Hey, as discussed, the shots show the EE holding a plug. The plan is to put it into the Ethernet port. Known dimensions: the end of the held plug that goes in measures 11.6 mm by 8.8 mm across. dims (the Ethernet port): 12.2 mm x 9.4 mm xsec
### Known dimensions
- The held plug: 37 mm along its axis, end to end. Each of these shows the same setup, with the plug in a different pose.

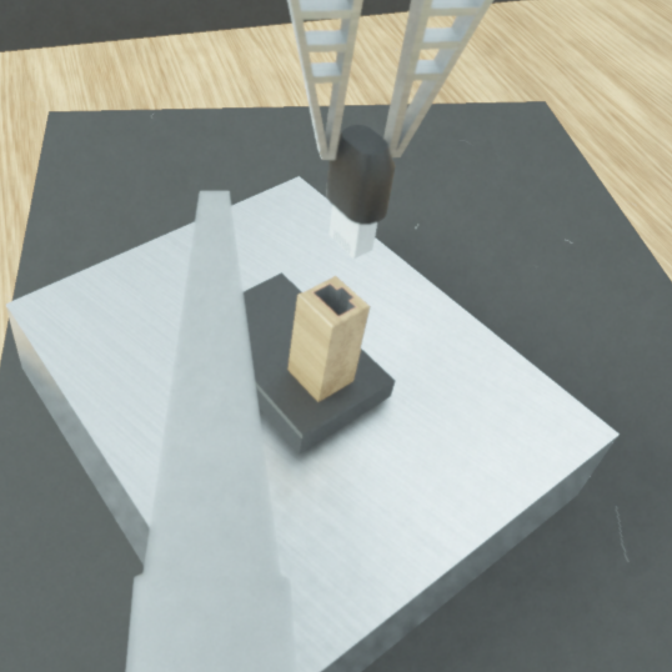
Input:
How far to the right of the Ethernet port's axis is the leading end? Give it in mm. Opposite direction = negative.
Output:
1.6
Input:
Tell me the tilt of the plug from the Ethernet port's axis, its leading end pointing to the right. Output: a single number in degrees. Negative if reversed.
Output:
2
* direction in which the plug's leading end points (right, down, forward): [0.04, 0.71, 0.71]

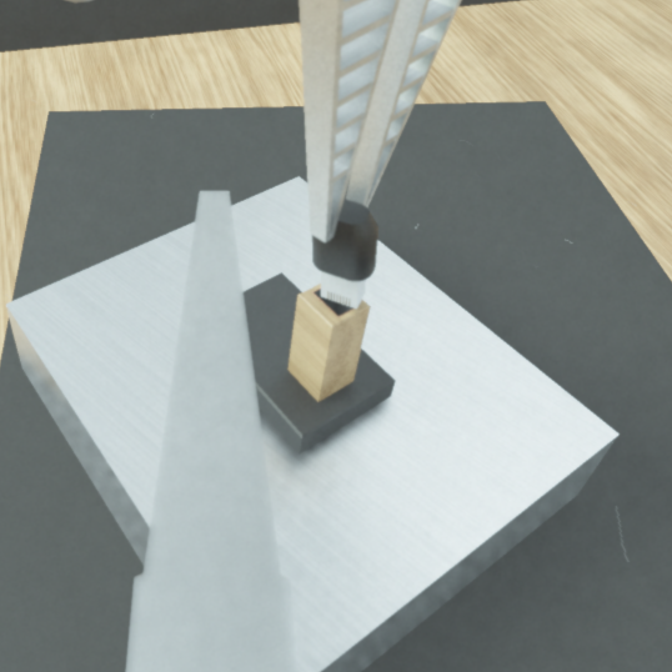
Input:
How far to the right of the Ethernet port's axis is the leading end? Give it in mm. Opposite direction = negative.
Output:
2.4
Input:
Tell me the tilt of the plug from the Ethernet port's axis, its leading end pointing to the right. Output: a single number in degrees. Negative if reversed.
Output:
6
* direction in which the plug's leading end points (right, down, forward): [0.12, 0.67, 0.73]

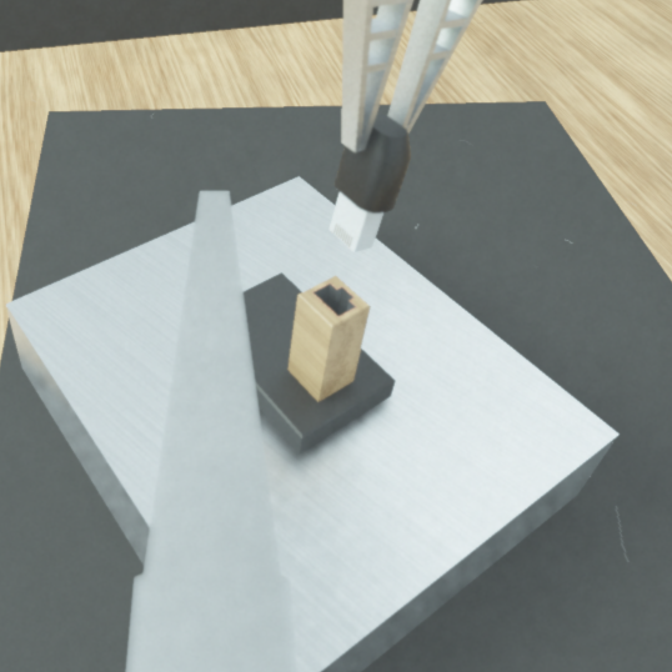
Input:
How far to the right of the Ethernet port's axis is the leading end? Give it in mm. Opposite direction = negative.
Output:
1.3
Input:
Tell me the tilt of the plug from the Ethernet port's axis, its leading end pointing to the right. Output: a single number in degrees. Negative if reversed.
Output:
-5
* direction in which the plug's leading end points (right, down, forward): [-0.13, 0.79, 0.60]

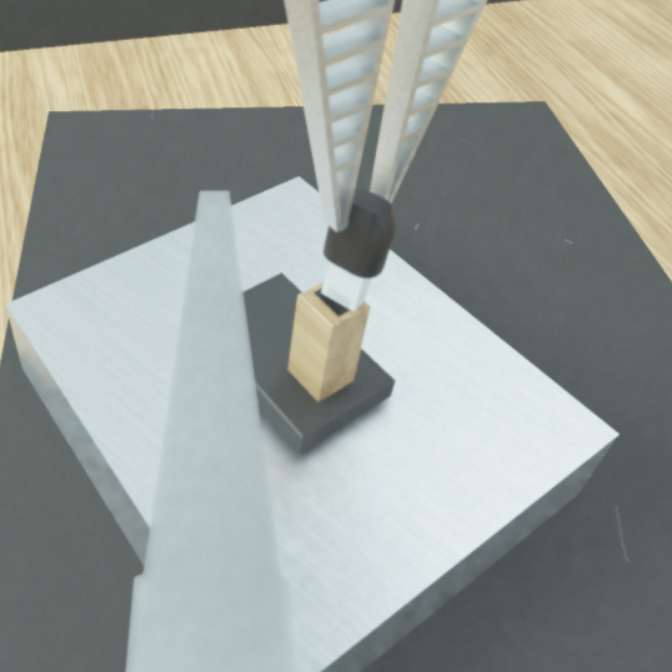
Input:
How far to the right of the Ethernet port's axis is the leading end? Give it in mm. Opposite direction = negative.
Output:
2.5
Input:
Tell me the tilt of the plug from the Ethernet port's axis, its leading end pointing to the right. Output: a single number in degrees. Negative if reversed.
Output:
-3
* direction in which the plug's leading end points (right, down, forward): [-0.06, 0.76, 0.65]

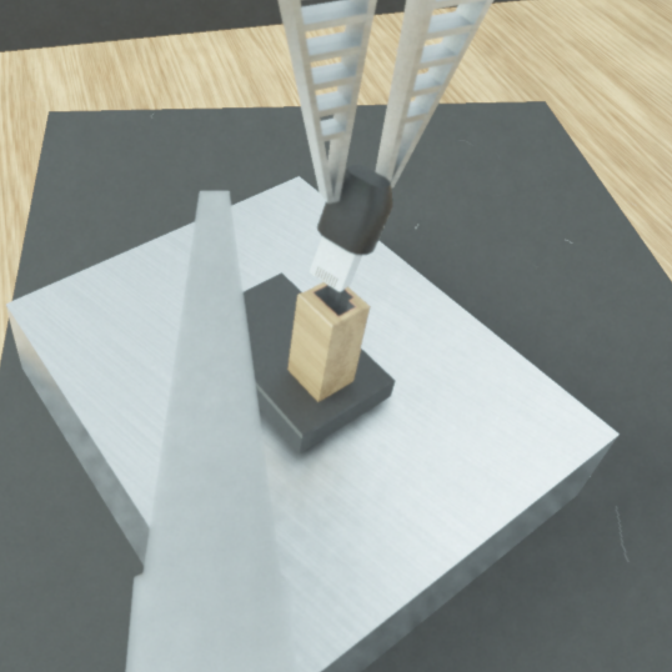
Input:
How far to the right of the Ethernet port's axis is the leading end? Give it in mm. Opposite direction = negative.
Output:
-2.4
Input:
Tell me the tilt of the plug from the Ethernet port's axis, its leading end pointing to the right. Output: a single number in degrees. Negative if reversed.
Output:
-9
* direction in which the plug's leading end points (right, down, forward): [-0.21, 0.81, 0.55]

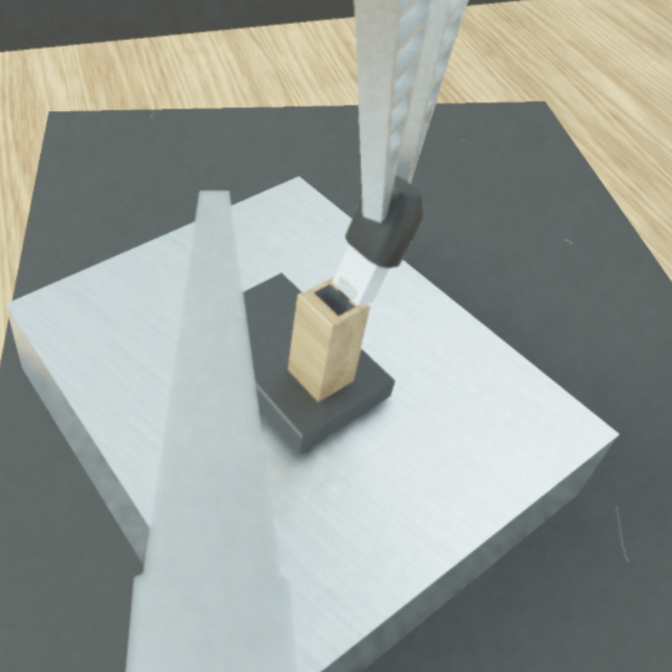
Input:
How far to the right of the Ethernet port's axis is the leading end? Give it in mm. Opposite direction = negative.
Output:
4.9
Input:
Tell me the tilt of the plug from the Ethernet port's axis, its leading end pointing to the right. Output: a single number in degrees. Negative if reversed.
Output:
-12
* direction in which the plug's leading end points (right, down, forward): [-0.27, 0.83, 0.50]
